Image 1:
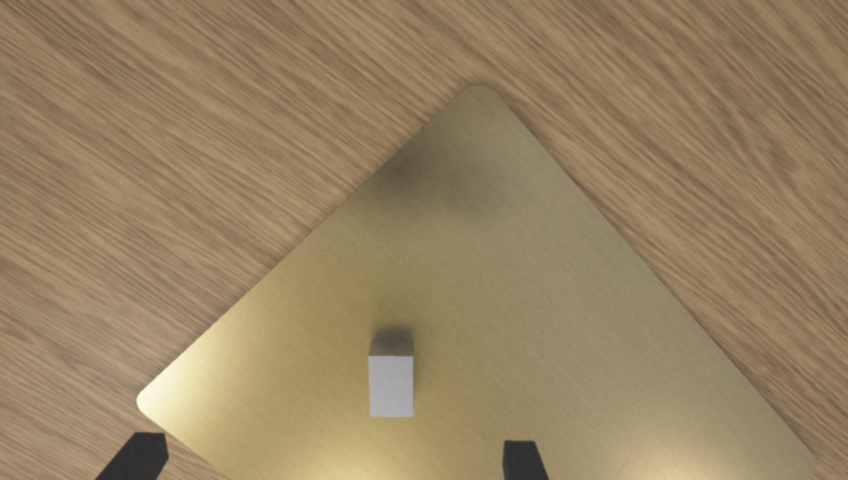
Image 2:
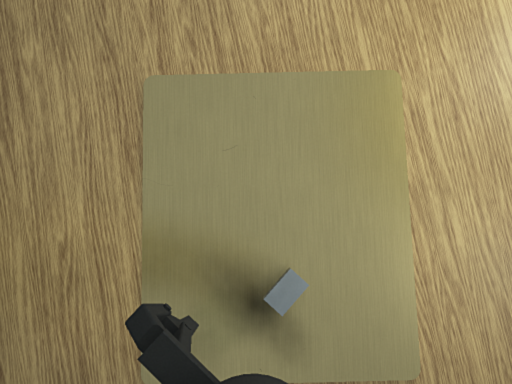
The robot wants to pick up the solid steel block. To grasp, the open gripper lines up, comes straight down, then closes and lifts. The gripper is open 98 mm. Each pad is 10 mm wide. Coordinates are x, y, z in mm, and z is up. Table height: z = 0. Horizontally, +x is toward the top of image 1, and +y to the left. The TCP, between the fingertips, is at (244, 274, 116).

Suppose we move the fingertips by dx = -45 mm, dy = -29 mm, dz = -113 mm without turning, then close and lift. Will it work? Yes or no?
Yes

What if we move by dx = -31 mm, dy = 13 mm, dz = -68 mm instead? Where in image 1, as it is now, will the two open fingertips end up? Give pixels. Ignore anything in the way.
(216, 393) and (450, 398)

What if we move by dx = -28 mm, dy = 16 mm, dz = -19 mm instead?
(155, 473) and (444, 479)

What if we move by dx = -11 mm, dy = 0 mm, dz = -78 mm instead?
(247, 340) and (481, 345)

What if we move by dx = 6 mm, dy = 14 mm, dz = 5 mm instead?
(107, 440) and (455, 448)
